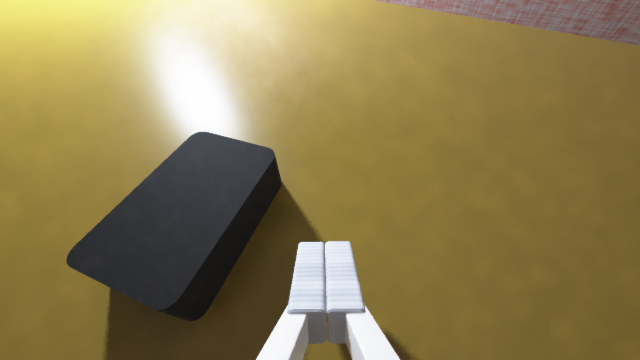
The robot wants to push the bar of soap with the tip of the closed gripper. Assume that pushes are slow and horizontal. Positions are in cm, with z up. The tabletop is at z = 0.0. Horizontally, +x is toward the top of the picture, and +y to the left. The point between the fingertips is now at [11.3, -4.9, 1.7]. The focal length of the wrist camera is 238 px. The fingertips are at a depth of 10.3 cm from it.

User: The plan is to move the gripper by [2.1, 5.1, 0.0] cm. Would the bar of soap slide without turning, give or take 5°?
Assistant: Yes.

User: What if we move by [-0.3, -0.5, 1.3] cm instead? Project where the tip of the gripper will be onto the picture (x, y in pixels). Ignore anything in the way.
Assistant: [337, 248]

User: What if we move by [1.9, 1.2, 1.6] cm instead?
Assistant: [295, 197]
